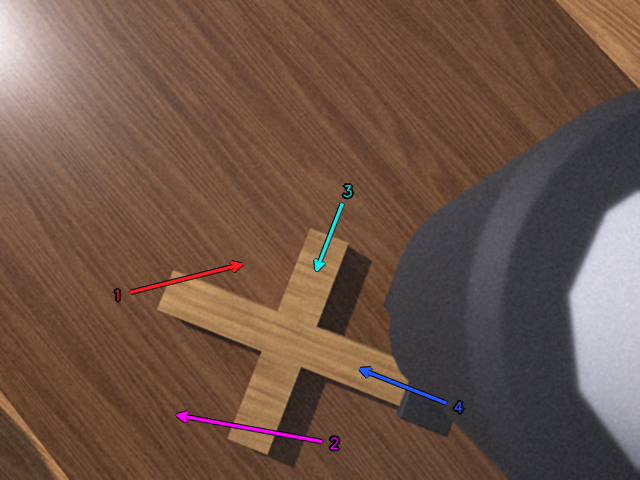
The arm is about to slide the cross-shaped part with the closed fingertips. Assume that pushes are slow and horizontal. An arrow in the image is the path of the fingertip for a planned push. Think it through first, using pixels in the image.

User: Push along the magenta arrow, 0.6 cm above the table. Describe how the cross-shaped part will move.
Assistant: Center of mass: [289, 337]
Path: [321, 441] to [178, 415]
Looking along the push, its line passes 5.2 cm left of the center of mass.
Pushing on the left turns it clockwise.
Answer: It slides, and turns clockwise by about 40° (seen from above).
